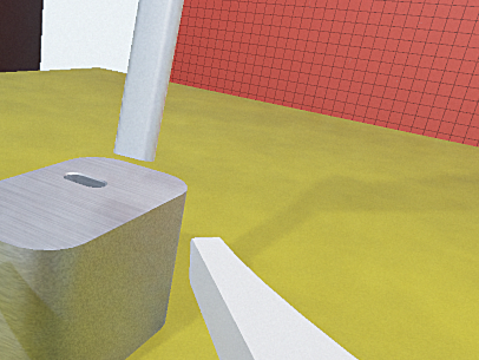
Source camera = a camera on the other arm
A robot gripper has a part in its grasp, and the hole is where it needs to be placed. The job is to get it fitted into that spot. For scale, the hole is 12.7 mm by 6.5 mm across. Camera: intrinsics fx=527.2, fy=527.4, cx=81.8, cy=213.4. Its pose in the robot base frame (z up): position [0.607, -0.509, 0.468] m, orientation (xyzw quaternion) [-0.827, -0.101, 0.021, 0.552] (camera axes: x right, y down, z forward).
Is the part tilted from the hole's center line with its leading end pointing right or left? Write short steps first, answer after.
Leading end at (133, 156)
30 mm back along its center line: (155, 30)
If it were straight, that would be at (148, 29)
The difference has a component of 7.7 px right
At about 4.34 px/mm, that's 7.7 / 4.34 = 1.8 mm
Its tail end leans asin(1.8 / 30) = 3° that way, so its leading end points left
So: left
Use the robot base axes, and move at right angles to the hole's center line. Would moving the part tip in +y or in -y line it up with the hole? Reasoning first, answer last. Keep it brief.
Move right ≈ -12.0 mm, along [0.99, 0.12, 0.00]
Move away from the camera ≈ 6.3 mm, along [-0.12, 0.99, 0.00]
y: -12.0 × 0.12 + 6.3 × 0.99 = 4.8 mm
So: +y
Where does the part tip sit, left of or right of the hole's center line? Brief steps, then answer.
Leading end at (133, 156), hole at (84, 179)
Gap along the axis ≈ 9.6 mm
Pushed straight in, it lands at (129, 192)
Its miss has a component of 45.8 px right
Scale that way ≈ 3.81 px/mm
Offset = 45.8 / 3.81 = 12.0 mm
So: right
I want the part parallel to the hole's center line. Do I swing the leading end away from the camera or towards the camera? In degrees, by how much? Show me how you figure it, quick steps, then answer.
If it were straight, the part would be seen about 74° from end-on
It's seen about 81° from end-on
Its tail end leans 81 - 74 = 7° away from the camera, so its leading end points towards the camera
So: away, 7 deg
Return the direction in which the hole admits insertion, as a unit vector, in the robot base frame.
[0.00, 0.00, -1.00]
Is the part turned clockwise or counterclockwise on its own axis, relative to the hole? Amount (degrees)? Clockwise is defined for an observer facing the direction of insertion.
0 deg
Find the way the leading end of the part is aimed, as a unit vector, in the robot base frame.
[-0.04, -0.14, -0.99]
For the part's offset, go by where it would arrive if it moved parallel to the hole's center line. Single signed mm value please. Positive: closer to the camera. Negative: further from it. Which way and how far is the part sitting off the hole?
6.3
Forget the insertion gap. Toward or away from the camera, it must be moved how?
Away from the camera
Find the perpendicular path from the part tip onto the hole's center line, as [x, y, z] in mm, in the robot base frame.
[-12.7, 4.9, 0.0]
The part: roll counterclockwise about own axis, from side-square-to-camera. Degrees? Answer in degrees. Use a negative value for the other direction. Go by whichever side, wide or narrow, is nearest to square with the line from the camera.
-30
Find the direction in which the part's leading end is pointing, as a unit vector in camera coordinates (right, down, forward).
[-0.15, 0.95, 0.27]
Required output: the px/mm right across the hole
3.7
